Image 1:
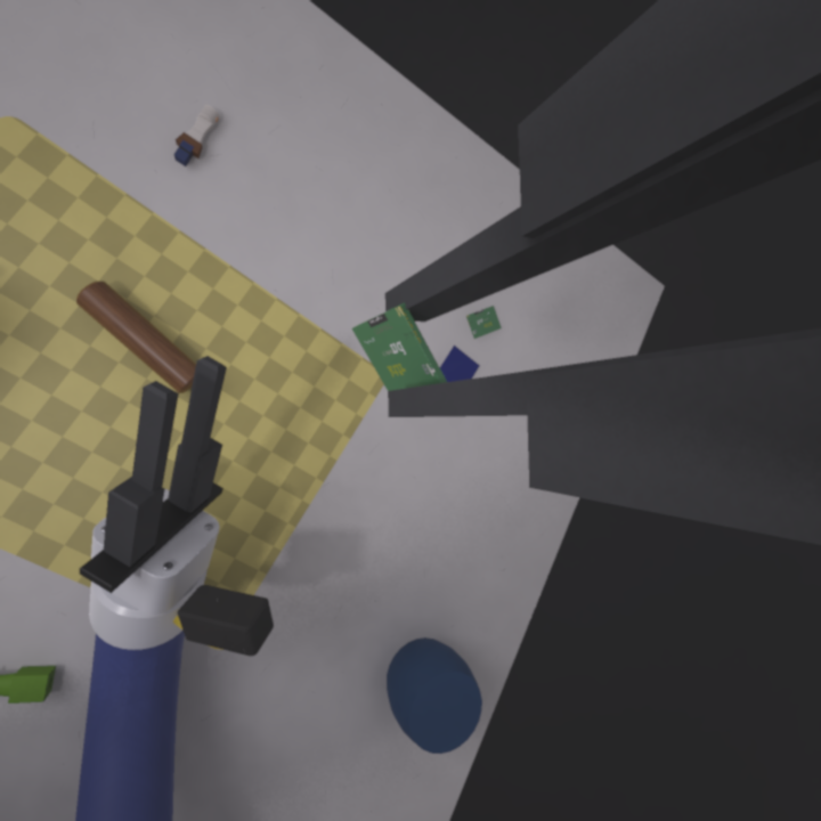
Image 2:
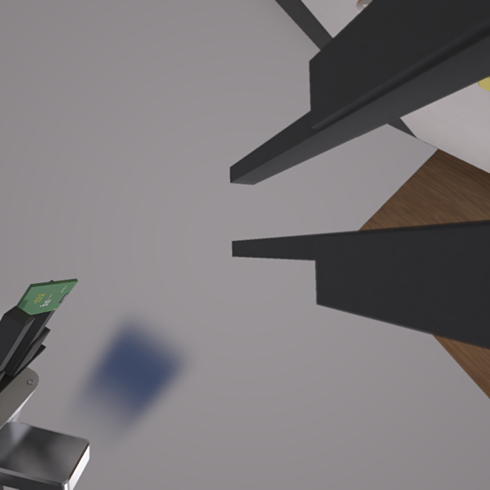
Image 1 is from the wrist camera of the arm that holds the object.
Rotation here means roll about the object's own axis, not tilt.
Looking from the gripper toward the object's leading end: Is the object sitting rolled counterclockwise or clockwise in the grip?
Counterclockwise
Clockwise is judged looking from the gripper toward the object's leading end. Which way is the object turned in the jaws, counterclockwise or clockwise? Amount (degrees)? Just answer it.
Counterclockwise, 31 deg
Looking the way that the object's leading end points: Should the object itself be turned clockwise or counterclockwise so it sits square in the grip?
Clockwise
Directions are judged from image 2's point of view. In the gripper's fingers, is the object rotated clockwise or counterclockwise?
Clockwise
